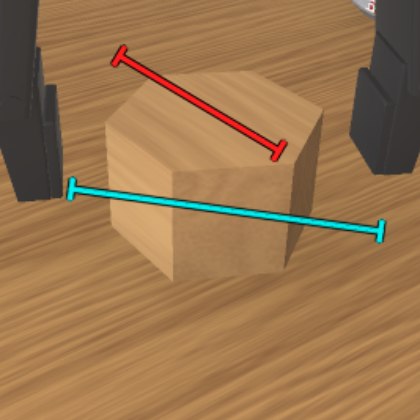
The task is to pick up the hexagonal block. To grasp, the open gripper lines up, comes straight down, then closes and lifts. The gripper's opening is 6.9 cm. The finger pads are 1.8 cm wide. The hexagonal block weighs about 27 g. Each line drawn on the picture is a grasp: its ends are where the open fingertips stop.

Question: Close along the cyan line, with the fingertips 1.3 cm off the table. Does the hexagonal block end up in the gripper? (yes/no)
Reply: yes
